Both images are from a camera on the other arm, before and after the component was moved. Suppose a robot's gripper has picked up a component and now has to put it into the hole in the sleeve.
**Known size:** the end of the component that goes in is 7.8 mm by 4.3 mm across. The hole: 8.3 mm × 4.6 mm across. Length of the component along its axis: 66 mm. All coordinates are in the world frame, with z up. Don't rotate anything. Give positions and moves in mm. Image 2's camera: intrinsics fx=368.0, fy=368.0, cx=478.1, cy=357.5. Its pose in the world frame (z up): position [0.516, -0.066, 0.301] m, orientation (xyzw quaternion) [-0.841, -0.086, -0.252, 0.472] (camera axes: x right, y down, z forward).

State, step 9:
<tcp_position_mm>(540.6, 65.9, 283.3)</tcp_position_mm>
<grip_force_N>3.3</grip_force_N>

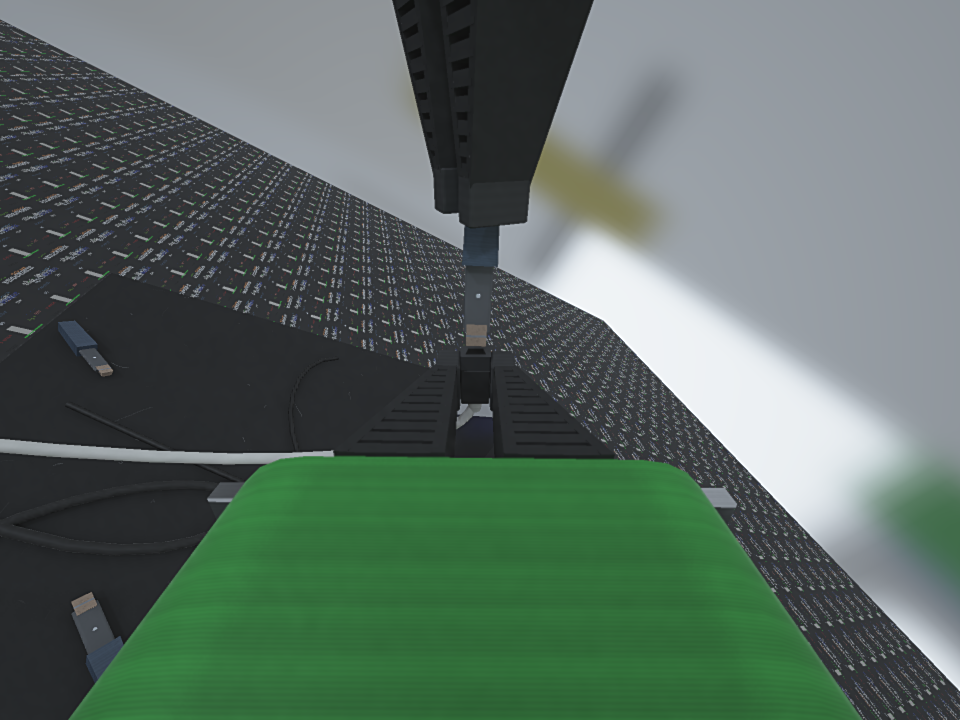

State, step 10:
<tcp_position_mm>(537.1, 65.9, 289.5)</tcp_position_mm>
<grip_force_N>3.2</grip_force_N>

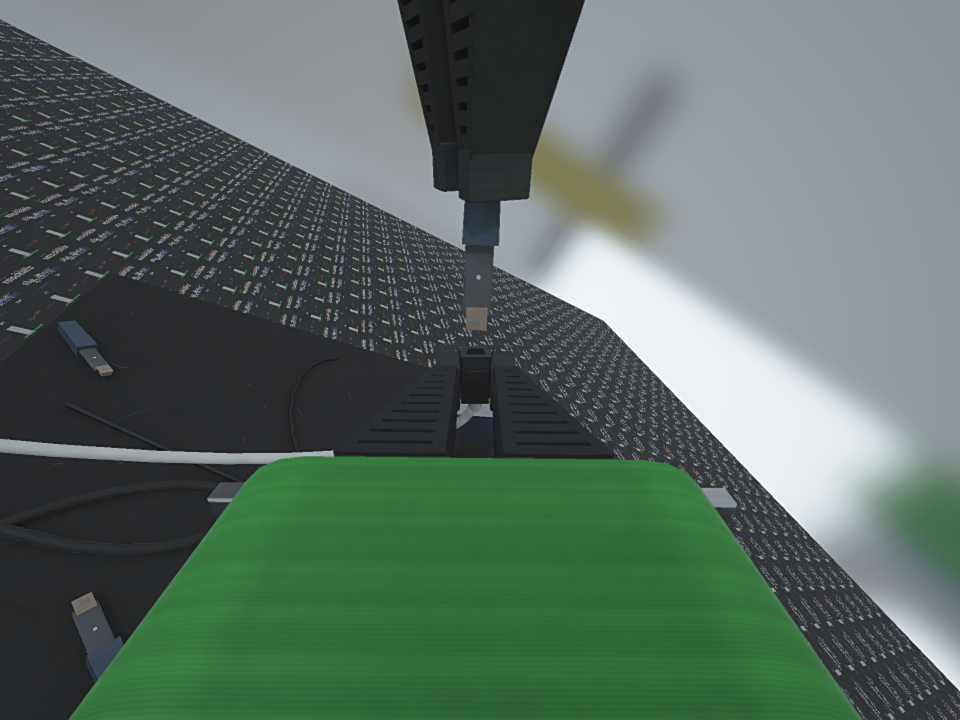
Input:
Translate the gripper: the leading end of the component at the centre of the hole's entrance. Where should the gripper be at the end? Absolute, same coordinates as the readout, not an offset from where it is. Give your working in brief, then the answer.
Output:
Now at (537.1, 65.9, 289.5)
Move by (5.3, 0.1, -9.2)
x: 537.1 + 5.3 = 542.4
y: 65.9 + 0.1 = 66.0
z: 289.5 - 9.2 = 280.3
=> (542.4, 66.0, 280.3)
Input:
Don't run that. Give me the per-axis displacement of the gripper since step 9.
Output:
(-3.5, 0.0, 6.2)
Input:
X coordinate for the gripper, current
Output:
537.1 mm
